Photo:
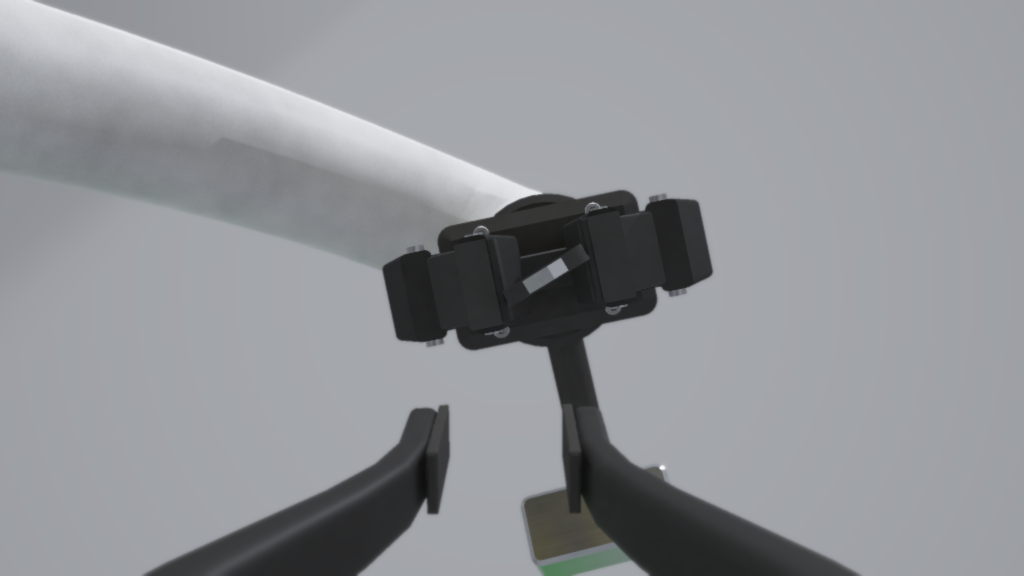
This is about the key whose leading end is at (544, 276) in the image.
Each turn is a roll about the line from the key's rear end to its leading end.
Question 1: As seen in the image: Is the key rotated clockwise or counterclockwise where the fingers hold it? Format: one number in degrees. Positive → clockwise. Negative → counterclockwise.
-19.8
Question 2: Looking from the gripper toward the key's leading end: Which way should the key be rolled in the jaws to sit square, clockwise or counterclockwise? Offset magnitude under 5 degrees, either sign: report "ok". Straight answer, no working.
Counterclockwise
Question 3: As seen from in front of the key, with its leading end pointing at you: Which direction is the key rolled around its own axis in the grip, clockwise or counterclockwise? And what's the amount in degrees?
19.8 degrees counterclockwise
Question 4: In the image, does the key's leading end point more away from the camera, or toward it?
Toward
